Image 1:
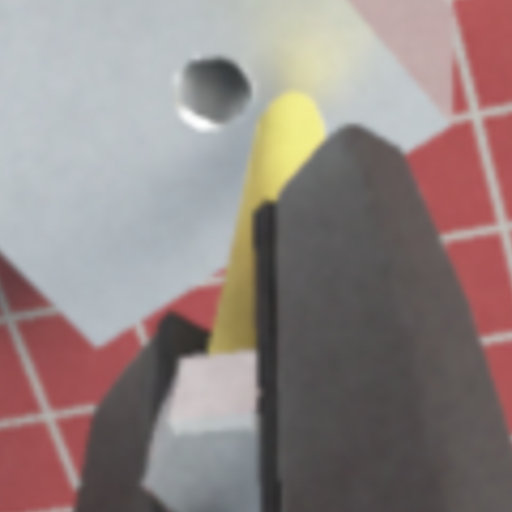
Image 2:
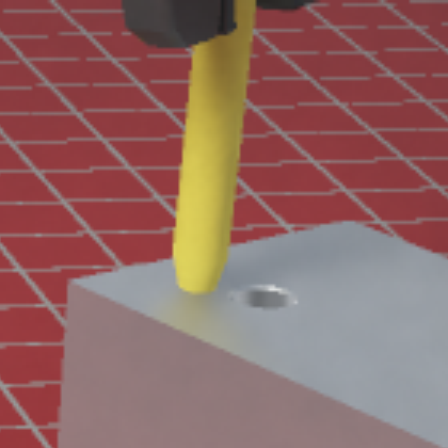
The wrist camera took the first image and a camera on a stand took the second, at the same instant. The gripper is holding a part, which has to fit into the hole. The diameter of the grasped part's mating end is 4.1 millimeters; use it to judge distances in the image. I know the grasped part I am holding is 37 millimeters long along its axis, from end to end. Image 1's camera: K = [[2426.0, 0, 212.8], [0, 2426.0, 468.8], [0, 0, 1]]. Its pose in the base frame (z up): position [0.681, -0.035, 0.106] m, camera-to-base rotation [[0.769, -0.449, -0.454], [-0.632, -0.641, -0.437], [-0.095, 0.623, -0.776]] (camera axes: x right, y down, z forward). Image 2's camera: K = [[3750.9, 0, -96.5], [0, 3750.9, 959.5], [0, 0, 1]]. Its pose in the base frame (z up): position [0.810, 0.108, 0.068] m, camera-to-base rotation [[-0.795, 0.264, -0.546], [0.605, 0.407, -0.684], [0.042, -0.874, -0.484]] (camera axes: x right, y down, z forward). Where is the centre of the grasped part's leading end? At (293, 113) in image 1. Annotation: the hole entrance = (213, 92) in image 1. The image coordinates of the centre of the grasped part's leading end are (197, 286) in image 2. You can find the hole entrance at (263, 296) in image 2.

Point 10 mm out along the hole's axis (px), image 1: (197, 180)
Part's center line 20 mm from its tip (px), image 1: (260, 290)
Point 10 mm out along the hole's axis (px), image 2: (275, 164)
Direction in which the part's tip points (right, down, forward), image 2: [-0.06, 0.86, 0.51]
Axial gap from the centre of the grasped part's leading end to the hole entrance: 0.2 mm
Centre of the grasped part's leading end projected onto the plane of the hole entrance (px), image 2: (196, 288)
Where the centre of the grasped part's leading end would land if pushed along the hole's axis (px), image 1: (293, 111)
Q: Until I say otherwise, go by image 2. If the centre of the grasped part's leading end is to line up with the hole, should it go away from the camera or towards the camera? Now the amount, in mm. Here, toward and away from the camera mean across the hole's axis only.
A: 0.7 mm towards
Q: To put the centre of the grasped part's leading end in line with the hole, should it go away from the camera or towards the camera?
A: Towards
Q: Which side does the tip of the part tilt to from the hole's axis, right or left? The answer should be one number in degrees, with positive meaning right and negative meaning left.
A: -1
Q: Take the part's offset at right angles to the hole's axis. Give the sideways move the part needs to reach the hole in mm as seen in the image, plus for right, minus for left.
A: +4.9 mm
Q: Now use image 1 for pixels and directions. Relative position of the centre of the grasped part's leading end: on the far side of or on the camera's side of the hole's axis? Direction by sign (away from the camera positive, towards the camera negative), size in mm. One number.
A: 0.4
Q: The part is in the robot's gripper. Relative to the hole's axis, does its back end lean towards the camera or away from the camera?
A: Towards
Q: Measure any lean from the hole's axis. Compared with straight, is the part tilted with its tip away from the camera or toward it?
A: It's tilted with its tip away from the camera.
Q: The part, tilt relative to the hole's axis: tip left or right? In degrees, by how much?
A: 1° right
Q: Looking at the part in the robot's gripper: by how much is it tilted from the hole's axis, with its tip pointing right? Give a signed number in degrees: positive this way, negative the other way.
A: 1
